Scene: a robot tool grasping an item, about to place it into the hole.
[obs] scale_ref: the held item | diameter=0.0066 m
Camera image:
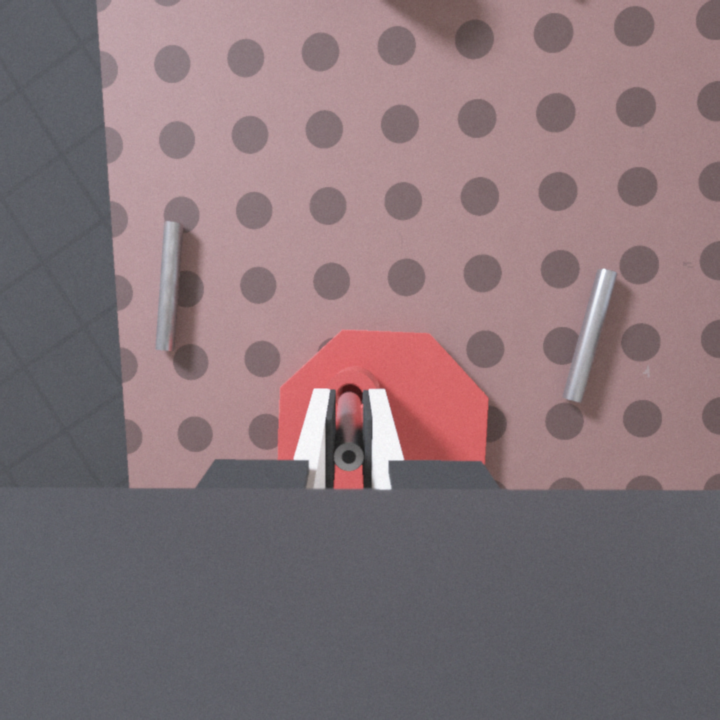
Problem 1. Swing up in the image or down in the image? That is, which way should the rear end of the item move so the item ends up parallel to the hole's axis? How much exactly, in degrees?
up, 7.0 degrees

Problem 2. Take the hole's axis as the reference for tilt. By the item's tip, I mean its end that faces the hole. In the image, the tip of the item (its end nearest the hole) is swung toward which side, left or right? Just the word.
left

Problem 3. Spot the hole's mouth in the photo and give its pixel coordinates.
(350, 397)

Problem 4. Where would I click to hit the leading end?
(349, 403)

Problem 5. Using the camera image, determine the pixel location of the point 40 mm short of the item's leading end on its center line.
(348, 448)

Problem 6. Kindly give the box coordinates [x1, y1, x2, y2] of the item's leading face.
[338, 392, 360, 414]

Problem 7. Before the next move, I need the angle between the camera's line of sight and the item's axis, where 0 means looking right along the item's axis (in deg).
14.5 degrees

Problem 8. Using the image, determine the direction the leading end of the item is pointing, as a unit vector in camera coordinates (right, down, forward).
[-0.02, -0.17, 0.98]

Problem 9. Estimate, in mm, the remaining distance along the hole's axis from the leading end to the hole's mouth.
Unclear when looking along the axis: probably 2 to 20 mm. A look from the side would help.

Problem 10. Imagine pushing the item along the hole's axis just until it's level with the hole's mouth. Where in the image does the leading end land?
(351, 399)
